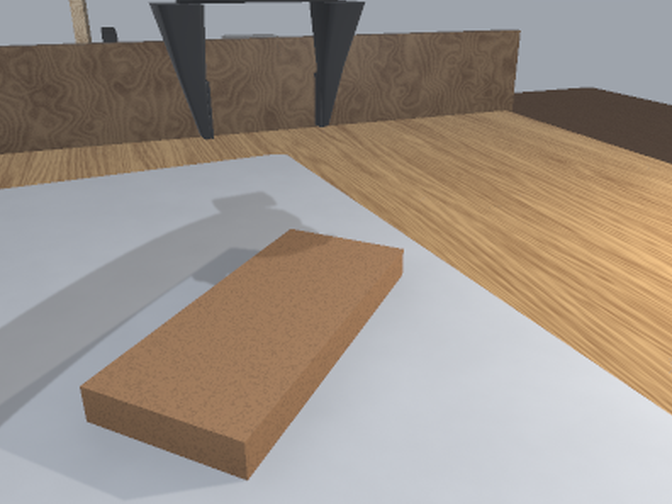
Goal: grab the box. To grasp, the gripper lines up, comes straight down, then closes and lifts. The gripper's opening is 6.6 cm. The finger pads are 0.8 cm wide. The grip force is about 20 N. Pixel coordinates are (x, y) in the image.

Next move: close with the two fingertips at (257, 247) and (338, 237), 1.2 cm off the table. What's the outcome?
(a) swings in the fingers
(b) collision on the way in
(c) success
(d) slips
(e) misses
d
